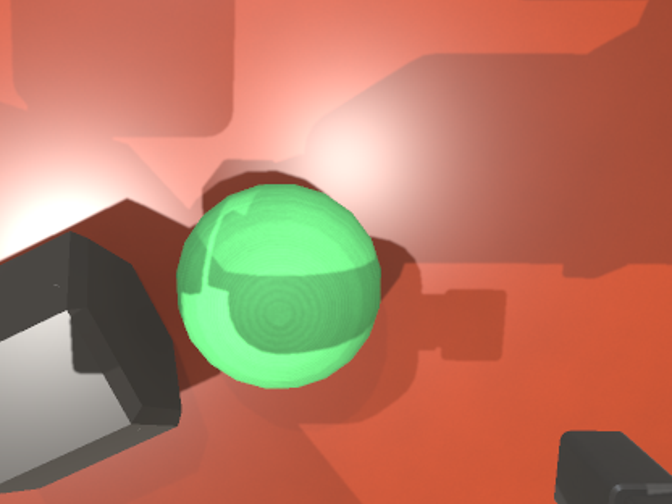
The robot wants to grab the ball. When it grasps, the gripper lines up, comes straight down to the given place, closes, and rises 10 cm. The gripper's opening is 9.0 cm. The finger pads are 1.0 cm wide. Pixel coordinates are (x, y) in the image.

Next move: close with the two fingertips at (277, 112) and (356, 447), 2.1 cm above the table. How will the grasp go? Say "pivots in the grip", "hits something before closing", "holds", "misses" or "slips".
holds
